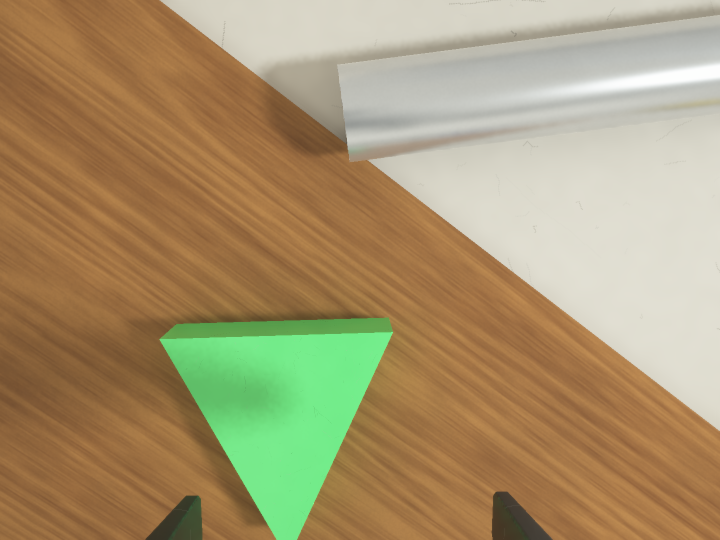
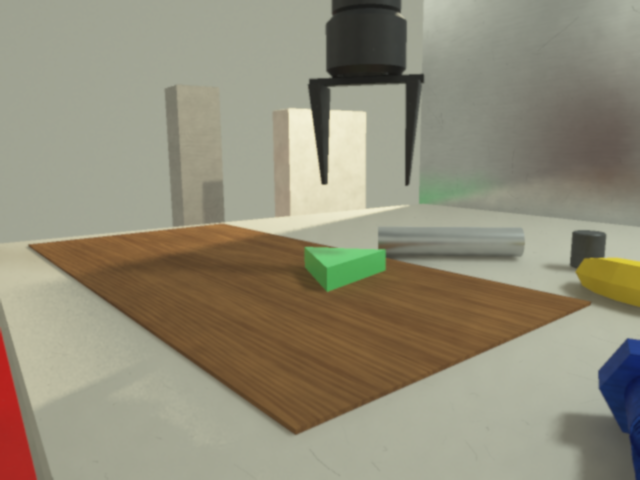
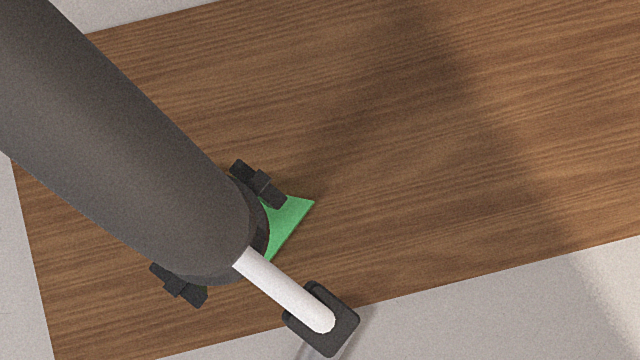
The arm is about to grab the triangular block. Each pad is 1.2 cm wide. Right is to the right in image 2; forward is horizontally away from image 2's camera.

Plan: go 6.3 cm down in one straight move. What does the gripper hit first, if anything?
The triangular block
